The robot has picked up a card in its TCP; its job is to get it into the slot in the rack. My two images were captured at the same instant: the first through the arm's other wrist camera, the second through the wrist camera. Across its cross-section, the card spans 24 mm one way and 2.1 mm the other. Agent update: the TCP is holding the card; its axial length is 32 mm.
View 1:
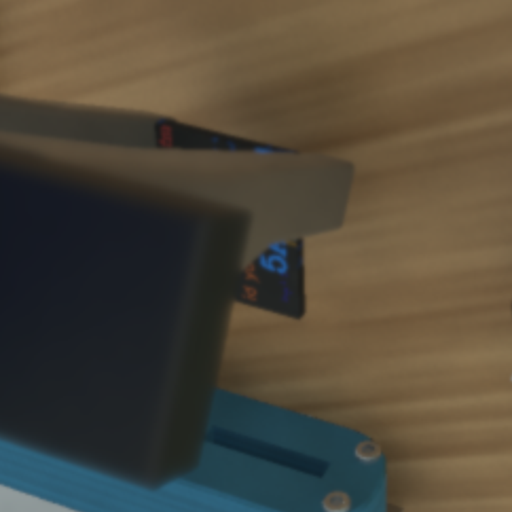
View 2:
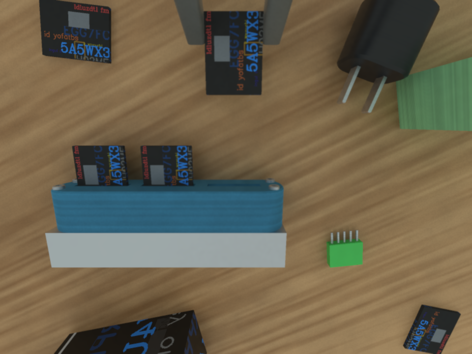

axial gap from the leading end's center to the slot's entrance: 41.8 mm
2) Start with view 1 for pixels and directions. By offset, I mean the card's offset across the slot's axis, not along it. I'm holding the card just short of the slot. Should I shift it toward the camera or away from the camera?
I should shift it away from the camera.
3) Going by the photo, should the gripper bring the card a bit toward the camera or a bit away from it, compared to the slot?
A bit away from the camera, 4.2 mm.
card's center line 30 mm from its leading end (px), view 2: (233, 17)
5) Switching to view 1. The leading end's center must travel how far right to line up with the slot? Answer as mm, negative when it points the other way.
2.7
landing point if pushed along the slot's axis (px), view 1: (252, 469)
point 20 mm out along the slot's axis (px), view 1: (260, 375)
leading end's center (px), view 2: (233, 94)
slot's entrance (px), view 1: (266, 451)
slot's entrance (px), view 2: (234, 184)
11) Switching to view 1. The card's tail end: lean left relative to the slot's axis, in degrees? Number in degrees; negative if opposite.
0
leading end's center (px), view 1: (239, 299)
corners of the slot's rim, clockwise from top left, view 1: (213, 425), (331, 462), (321, 478), (201, 439)
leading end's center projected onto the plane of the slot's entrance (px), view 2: (234, 187)
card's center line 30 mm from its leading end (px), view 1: (227, 148)
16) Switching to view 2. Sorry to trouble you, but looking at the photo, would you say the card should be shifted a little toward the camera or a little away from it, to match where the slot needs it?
away
